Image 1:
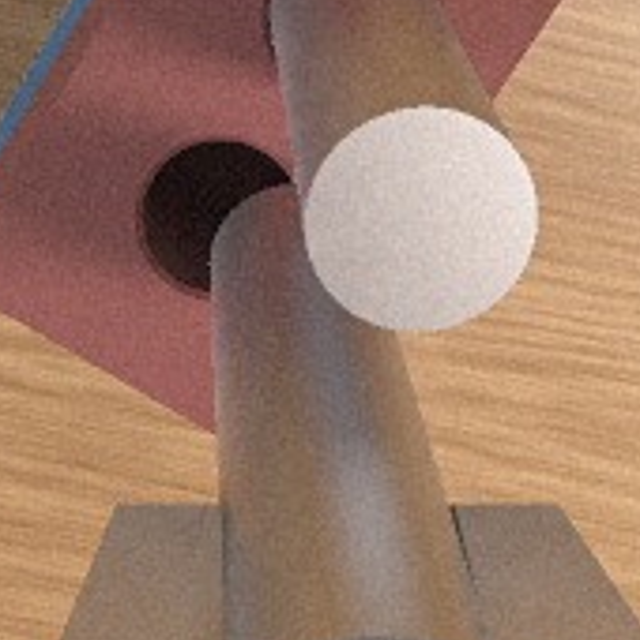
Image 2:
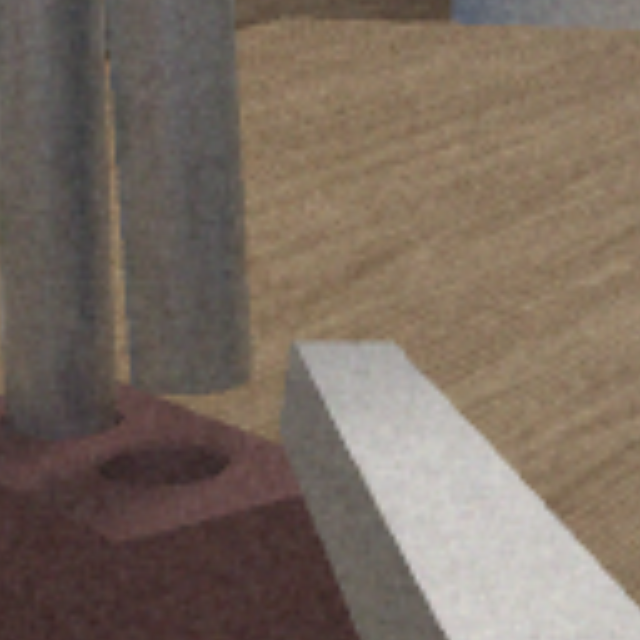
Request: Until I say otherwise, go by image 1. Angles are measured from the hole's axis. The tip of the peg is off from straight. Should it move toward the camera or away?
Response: toward
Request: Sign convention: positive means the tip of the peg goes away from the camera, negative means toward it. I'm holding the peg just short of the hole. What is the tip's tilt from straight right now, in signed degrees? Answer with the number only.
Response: 2.0
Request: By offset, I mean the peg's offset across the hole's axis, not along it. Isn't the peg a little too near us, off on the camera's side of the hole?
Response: No
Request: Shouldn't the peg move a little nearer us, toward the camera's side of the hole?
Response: Yes
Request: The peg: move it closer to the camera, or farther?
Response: Closer
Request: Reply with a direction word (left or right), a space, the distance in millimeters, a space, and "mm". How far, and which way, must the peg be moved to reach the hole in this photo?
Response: left 5.6 mm
